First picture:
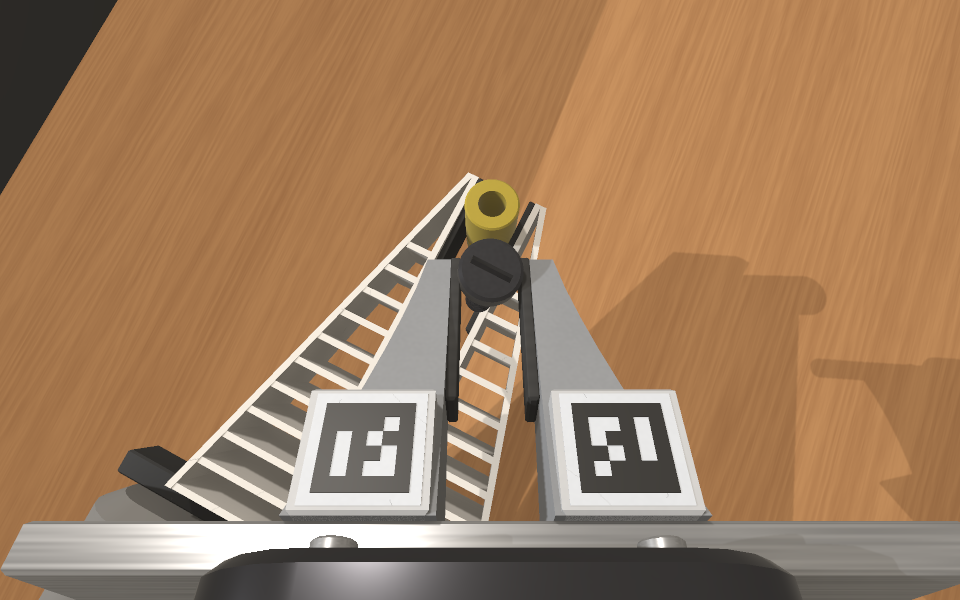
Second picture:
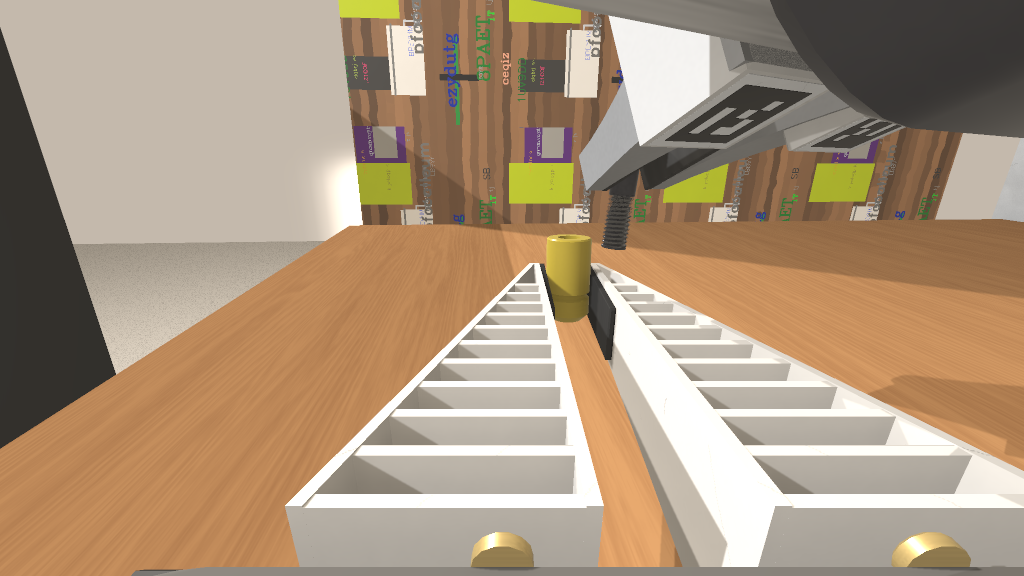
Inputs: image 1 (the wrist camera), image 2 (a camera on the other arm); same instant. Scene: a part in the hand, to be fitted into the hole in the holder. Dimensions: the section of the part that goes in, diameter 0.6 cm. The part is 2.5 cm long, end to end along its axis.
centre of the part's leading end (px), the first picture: (478, 299)
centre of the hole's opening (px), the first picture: (492, 203)
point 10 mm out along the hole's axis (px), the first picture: (493, 183)
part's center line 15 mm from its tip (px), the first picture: (485, 283)
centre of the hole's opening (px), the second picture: (569, 237)
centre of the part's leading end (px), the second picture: (613, 247)
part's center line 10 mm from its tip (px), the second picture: (620, 204)
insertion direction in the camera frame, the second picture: [0.00, 0.97, 0.26]
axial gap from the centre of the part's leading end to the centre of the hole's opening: 1 mm
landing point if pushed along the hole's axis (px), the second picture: (613, 250)
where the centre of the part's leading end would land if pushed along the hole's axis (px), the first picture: (478, 300)
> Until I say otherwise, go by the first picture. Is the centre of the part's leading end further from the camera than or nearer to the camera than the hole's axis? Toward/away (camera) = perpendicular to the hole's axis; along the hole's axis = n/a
nearer
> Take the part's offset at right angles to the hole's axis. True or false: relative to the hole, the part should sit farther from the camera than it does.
True
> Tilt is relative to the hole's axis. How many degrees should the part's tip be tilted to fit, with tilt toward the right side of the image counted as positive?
5.1°
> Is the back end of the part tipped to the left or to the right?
right
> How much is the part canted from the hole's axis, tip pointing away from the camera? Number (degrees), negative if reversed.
2.3
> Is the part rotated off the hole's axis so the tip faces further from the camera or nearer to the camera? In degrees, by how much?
2.3° further
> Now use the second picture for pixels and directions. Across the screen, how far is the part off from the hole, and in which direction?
11 mm to the right
